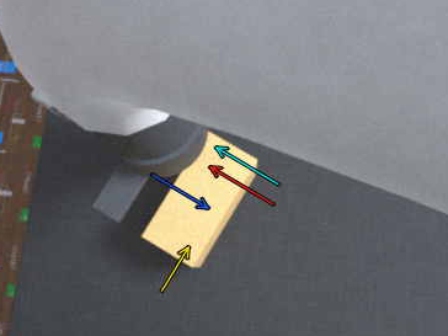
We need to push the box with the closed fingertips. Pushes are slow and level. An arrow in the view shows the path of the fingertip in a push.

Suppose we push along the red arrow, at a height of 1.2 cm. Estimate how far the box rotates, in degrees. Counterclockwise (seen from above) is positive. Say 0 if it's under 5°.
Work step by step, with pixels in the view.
The push goes from [273, 204] to [210, 167].
In the view, it goes mostly left.
The center of mass is at [203, 203].
The push's line passes above the center of mass.
Pushing left, above the center of mass, turns it counterclockwise.
Answer: 41
